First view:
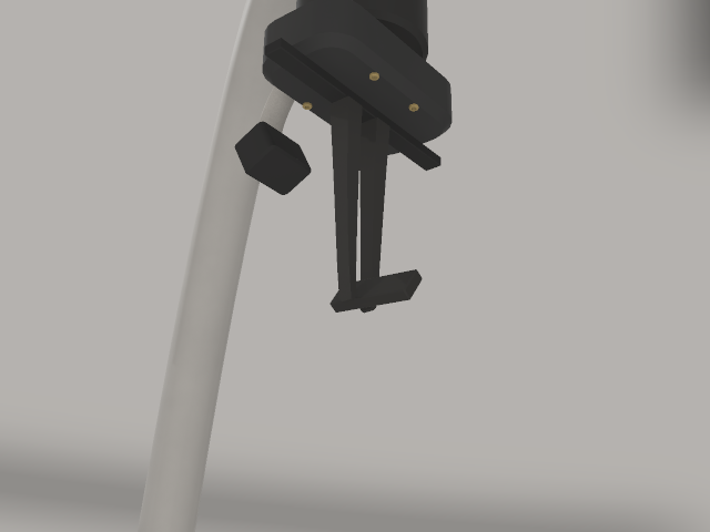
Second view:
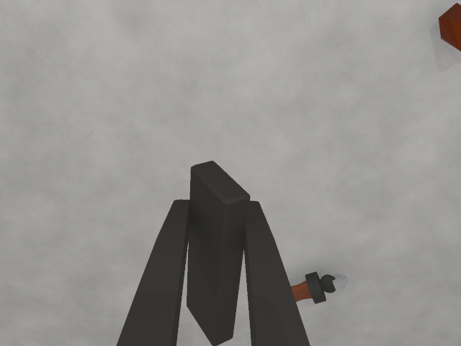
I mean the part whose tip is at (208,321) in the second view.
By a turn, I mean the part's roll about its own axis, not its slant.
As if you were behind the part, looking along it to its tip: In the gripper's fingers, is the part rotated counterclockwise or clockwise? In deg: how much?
31° counterclockwise
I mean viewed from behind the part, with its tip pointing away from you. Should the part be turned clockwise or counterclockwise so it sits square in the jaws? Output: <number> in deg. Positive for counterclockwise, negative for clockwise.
-31
